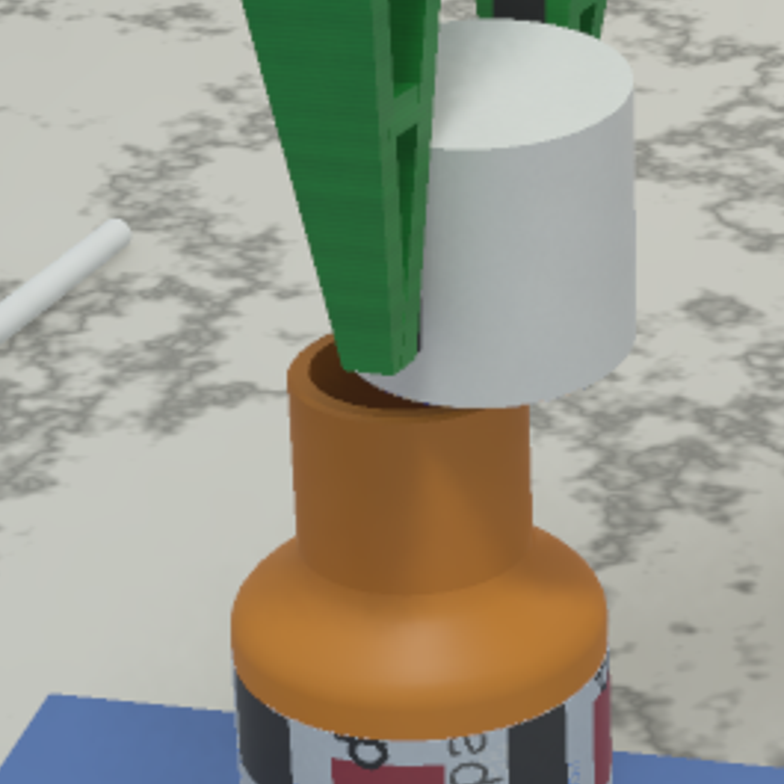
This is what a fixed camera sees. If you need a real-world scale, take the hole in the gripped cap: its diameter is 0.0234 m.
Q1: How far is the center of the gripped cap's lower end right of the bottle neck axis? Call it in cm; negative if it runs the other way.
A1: 0.75
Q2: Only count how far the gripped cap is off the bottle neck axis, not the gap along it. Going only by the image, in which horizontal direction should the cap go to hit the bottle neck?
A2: Leftward
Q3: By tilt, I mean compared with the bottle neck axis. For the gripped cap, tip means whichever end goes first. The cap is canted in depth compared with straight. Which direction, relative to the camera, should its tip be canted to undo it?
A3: Toward the camera
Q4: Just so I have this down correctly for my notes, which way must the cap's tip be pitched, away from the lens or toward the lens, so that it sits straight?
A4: Toward
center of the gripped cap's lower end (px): [486, 334]
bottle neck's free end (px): [406, 365]
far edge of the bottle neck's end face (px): [406, 317]
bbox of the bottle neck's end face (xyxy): [292, 317, 522, 417]
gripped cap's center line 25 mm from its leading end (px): [478, 87]
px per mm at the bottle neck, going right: 10.8
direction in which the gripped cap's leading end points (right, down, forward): [0.05, 0.90, 0.43]
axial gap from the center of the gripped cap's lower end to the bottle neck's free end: 0.31 cm
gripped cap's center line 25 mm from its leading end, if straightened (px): [477, 79]
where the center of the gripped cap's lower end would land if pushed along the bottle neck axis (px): [488, 364]
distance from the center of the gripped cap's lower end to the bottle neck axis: 0.75 cm
